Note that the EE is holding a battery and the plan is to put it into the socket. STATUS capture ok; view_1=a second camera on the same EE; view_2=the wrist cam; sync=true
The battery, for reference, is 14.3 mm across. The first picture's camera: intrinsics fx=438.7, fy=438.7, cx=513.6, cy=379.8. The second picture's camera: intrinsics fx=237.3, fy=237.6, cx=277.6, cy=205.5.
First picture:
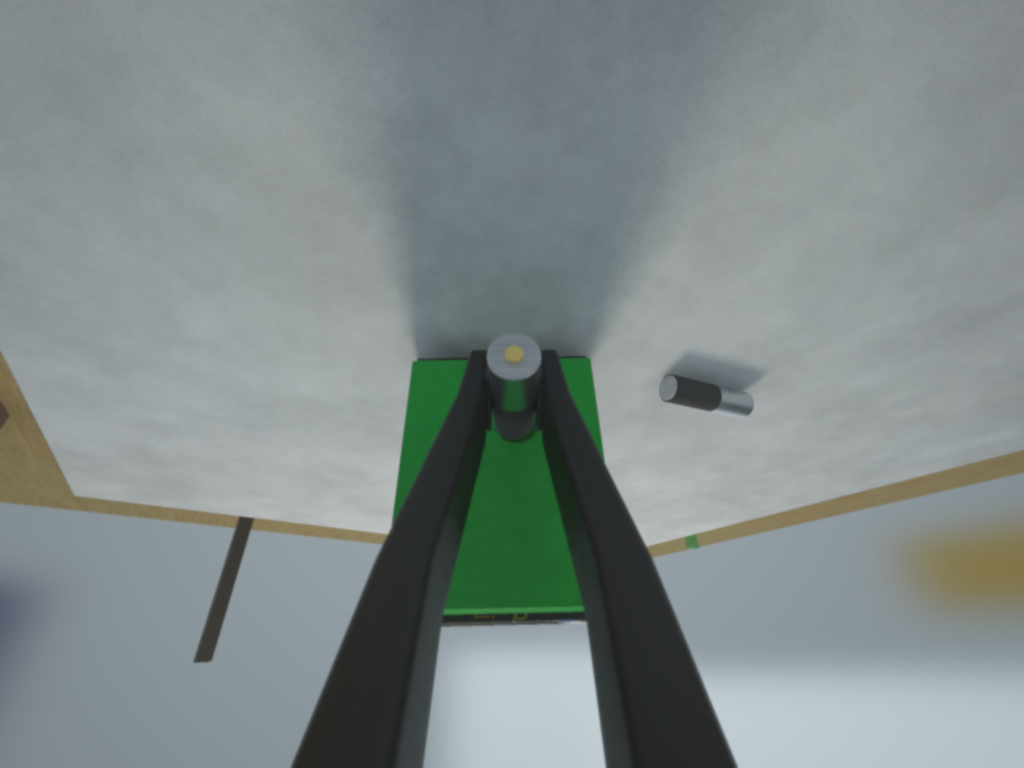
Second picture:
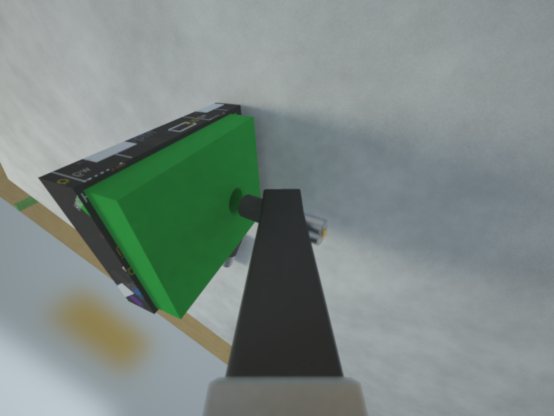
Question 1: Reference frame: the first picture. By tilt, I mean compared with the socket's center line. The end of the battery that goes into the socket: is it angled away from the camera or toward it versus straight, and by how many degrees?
Away from the camera, 7°

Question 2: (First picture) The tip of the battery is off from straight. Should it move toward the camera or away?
toward

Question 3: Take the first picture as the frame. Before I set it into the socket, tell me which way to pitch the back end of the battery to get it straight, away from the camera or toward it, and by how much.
Away from the camera by 7°

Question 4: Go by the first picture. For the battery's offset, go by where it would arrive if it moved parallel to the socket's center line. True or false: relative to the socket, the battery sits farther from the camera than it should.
False

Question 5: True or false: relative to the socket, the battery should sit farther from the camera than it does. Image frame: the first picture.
True

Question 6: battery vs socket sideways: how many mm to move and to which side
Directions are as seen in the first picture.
1.1 mm, right

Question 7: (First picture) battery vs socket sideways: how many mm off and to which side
1.1 mm, left
